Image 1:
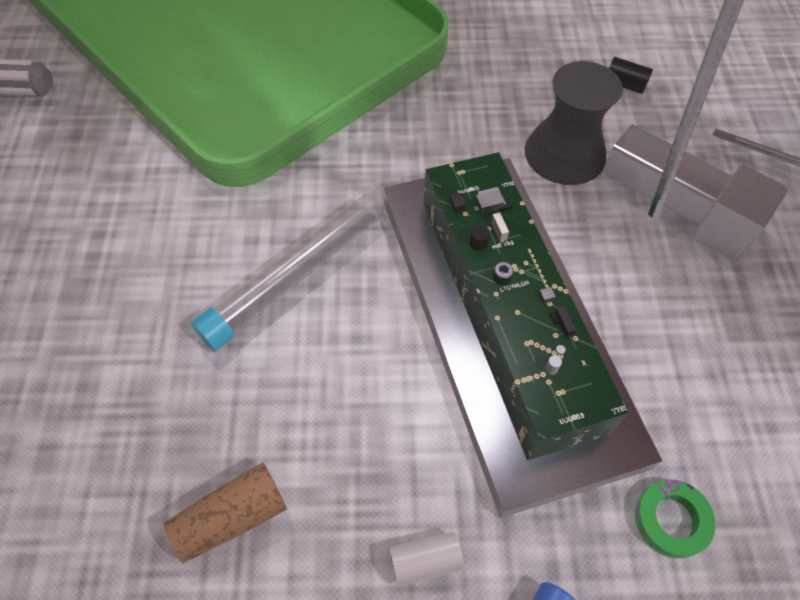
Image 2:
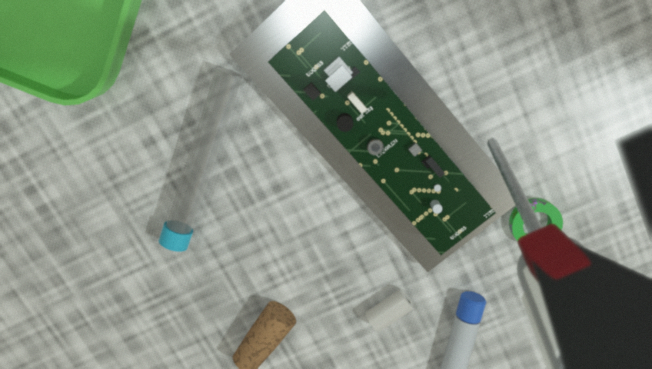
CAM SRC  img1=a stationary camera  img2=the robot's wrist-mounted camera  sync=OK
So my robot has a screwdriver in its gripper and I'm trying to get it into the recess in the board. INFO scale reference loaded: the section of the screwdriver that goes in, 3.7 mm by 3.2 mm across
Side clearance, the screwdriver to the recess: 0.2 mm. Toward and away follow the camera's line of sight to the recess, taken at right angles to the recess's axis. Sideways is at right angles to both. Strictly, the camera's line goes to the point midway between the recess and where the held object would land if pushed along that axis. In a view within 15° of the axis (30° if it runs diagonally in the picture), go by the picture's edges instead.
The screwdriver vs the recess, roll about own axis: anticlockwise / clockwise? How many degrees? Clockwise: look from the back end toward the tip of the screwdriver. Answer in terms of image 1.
Can't tell exactly from this view: somewhere between 23 deg clockwise and 5 deg anticlockwise. A closer look or another angle would help.

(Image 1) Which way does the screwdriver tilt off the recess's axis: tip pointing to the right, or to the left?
Right

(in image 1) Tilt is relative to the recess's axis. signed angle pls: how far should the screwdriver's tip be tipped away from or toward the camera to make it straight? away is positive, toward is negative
-6°

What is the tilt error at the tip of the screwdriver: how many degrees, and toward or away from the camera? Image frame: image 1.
6° away from the camera
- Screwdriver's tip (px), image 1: [653, 214]
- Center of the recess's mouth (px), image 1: [503, 269]
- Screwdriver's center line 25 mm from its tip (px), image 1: [673, 162]
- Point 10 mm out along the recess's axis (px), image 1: [508, 254]
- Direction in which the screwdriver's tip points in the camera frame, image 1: [0.12, 0.45, 0.88]
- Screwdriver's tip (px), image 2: [491, 142]
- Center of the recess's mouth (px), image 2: [375, 147]
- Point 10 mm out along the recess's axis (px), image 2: [377, 153]
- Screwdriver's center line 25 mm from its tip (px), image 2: [504, 167]
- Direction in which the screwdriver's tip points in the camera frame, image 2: [0.10, -0.39, 0.92]
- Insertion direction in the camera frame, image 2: [0.00, -0.30, 0.96]
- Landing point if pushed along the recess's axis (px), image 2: [466, 120]
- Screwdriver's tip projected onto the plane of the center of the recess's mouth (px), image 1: [615, 282]

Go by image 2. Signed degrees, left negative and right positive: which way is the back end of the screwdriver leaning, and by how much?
-6°
